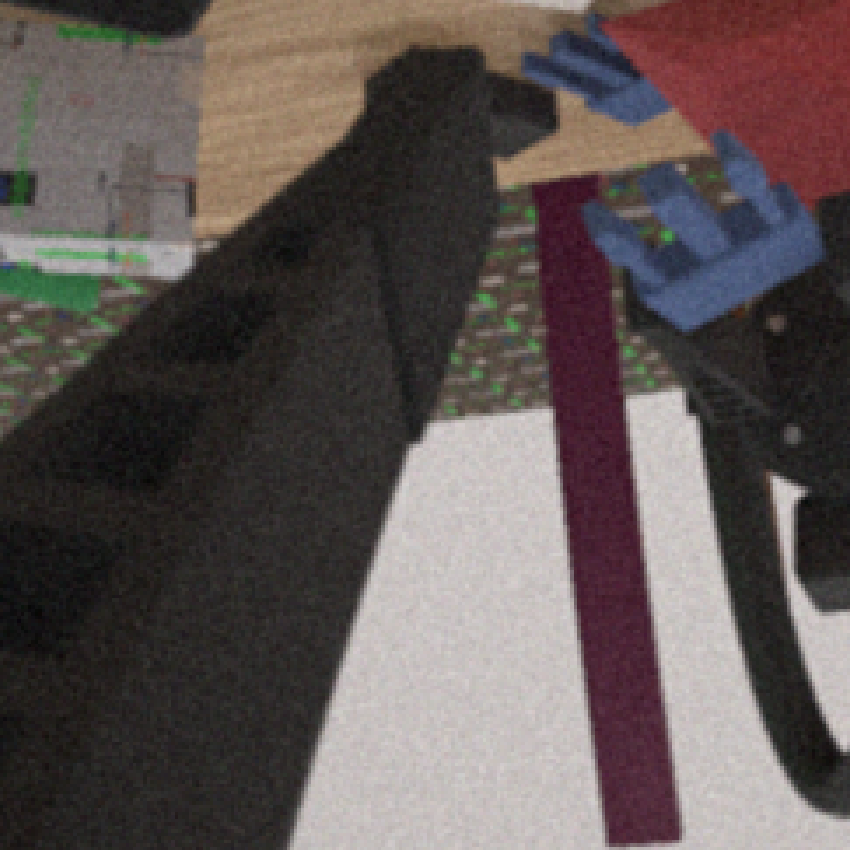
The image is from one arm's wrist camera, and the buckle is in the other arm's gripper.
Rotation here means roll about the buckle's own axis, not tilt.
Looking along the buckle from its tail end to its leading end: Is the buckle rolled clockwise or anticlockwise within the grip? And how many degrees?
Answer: clockwise, 16 degrees

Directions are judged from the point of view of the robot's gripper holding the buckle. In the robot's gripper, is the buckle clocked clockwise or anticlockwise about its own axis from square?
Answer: clockwise

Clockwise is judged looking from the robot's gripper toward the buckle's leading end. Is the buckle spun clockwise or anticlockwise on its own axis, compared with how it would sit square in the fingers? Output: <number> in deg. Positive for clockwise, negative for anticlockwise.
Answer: 16

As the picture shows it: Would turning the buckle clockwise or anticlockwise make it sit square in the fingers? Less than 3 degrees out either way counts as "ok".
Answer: clockwise
